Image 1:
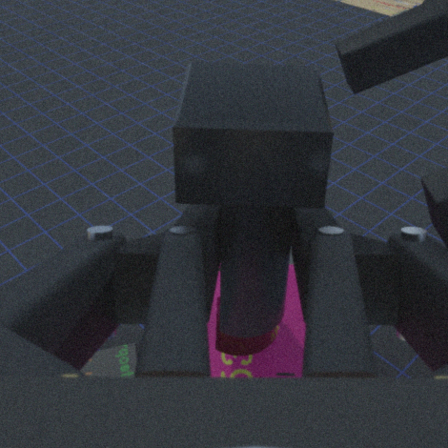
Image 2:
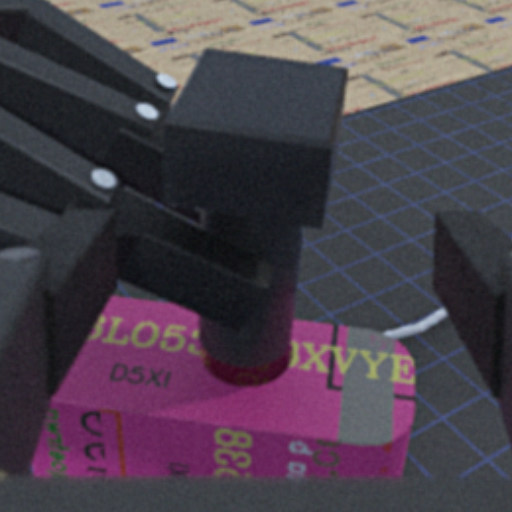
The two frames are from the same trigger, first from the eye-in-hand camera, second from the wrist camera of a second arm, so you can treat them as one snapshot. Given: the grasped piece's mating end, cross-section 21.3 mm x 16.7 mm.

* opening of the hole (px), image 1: (239, 322)
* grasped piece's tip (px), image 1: (244, 305)
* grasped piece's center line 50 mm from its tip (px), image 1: (251, 140)
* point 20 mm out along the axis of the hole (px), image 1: (243, 268)
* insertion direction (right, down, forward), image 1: [-0.07, 0.84, 0.54]
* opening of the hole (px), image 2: (246, 350)
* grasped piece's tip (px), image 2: (244, 331)
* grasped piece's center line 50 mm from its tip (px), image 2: (258, 144)
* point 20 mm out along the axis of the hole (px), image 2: (248, 285)
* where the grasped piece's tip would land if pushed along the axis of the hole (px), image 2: (244, 353)
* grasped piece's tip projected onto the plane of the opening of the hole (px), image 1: (243, 323)
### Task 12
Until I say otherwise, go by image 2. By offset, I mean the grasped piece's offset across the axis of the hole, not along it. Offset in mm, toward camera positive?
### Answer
0.9 mm
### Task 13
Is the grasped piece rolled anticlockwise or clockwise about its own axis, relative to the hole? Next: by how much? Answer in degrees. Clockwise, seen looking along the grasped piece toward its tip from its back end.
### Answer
clockwise, 2 degrees
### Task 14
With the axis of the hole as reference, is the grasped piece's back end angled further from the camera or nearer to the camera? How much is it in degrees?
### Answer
further, 1 degree
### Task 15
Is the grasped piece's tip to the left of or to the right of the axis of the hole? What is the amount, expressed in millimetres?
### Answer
left, 0.6 mm
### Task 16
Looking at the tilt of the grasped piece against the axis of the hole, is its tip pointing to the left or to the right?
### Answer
left
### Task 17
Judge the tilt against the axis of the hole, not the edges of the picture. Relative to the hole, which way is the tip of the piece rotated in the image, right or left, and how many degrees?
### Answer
Left, 2 degrees
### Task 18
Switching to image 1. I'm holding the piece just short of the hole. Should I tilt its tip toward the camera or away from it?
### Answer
Away from the camera.
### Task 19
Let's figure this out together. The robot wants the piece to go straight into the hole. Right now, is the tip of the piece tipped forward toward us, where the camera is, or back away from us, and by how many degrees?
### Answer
Forward toward us, 2 degrees.
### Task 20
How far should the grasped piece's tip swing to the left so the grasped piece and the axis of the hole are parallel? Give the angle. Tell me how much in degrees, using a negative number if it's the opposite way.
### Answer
1
